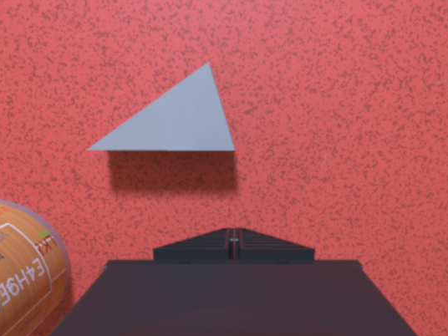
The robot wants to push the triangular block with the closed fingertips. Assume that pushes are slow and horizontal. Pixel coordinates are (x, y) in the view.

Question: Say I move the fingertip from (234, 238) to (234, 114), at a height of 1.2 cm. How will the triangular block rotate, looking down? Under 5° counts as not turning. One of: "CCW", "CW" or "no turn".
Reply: CCW

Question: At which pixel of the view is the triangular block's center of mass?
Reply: (180, 121)

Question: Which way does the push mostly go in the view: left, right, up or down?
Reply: up
